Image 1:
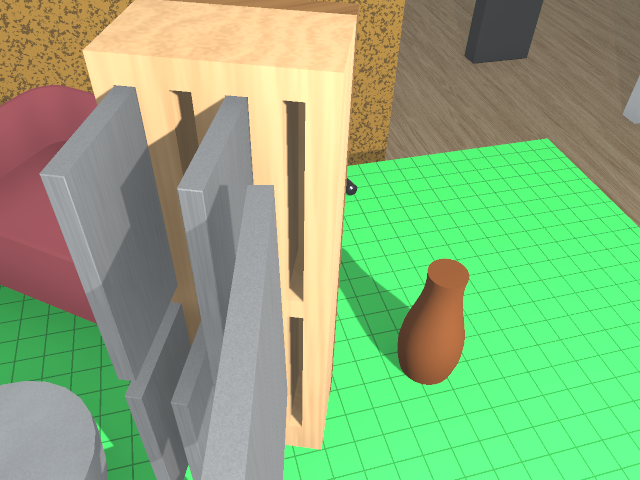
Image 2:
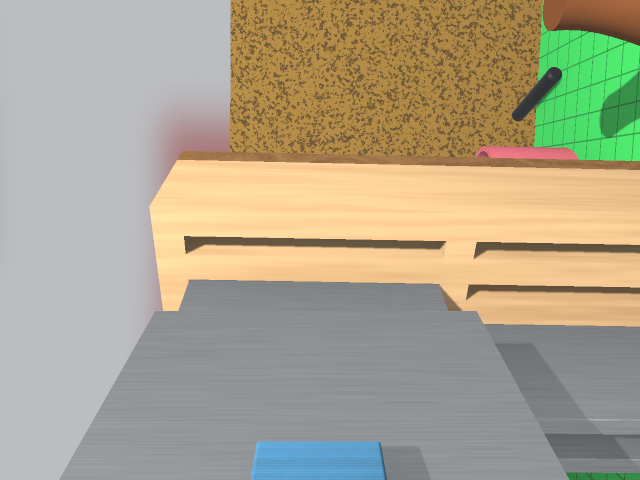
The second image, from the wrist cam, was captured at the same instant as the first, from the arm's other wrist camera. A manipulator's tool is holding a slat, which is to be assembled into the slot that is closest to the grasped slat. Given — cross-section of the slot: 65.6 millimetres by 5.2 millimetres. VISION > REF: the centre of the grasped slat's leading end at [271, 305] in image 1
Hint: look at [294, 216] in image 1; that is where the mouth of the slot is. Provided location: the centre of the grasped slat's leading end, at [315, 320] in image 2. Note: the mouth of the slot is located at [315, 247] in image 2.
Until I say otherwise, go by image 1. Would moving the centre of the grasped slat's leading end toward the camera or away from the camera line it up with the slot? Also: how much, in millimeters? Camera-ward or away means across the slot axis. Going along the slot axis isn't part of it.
0.0 mm
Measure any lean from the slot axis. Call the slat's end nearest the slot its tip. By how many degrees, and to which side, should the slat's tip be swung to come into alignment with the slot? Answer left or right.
7 degrees, right
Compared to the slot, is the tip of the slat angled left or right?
Left.
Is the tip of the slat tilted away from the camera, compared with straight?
Yes
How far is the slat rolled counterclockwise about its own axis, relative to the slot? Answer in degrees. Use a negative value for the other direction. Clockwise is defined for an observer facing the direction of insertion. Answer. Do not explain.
1
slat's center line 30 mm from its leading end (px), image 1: [260, 433]
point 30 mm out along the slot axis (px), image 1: [271, 304]
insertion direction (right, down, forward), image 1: [0.14, -0.67, 0.73]
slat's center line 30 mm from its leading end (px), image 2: [315, 416]
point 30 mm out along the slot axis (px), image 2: [316, 320]
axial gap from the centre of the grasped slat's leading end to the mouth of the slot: 30.3 mm
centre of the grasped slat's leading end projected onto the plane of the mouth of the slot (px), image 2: [315, 247]
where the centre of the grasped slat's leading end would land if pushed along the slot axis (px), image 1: [294, 216]
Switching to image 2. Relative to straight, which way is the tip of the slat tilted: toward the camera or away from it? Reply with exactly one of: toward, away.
away
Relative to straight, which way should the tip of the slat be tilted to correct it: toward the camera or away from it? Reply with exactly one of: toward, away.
toward
